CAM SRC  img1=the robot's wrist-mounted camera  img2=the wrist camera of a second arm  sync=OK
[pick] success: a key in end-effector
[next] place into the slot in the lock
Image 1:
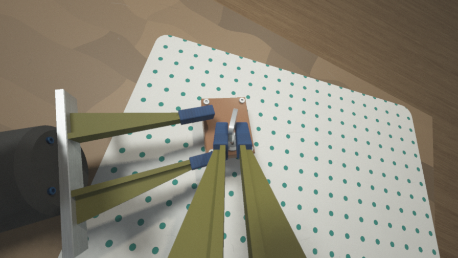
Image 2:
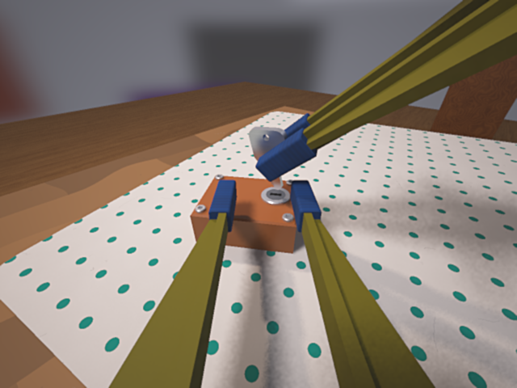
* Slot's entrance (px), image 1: x=232, y=140
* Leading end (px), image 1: x=232, y=140
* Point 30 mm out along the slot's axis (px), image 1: x=239, y=133
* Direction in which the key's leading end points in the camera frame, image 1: [0.00, 0.43, 0.90]
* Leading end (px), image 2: x=277, y=188
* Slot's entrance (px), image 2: x=275, y=194
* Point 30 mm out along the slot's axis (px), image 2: x=277, y=155
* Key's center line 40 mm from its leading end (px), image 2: x=267, y=136
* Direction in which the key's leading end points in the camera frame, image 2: [0.20, 0.73, 0.65]
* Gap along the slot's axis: 0.63 cm
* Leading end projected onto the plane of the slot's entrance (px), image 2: x=277, y=195
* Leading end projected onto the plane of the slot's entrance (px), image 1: x=230, y=142
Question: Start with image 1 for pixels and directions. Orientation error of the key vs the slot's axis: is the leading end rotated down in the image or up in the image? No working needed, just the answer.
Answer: Down
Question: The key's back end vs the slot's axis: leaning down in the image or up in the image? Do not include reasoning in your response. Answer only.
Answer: Up
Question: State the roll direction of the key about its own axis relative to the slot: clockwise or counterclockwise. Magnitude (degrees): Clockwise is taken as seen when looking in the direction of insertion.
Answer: Can't tell exactly from this view: somewhere between 40° clockwise and 7° clockwise. I'd look again from closer, or from another side.
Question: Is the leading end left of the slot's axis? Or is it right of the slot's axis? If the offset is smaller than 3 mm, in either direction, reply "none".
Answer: none
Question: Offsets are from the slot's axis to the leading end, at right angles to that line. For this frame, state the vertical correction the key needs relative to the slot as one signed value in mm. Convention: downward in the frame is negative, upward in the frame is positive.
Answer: +1.5 mm
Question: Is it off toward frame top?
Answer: No
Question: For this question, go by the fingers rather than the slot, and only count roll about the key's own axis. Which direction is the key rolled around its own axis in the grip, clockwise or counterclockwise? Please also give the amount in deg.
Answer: Can't tell exactly from this view: probably between 25° clockwise and 7° counterclockwise. A closer look or another angle would help.
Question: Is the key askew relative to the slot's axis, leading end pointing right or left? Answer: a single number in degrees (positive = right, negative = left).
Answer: 10
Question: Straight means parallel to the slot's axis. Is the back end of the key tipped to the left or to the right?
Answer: left
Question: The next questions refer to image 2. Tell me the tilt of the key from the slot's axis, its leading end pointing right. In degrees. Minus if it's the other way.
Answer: 11
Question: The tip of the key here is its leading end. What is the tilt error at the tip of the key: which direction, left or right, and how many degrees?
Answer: Right, 11°
